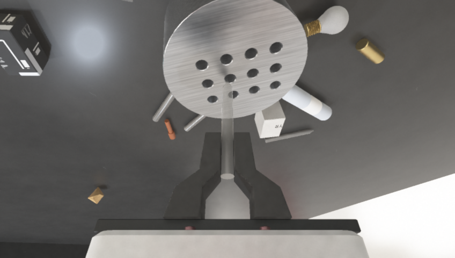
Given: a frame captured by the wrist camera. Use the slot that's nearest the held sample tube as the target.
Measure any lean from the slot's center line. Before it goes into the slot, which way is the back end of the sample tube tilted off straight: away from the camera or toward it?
The back end is tilted 2° toward the camera.

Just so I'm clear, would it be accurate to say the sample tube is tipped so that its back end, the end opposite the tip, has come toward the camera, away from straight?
Yes

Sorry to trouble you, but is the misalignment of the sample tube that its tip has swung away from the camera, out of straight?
Yes

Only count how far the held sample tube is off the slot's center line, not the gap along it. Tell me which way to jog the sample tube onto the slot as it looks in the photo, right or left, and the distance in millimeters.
Right, 2.7 millimeters

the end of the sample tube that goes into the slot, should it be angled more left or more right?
left

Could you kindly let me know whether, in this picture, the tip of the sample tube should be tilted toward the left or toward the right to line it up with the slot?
The tip should be tilted toward the left.
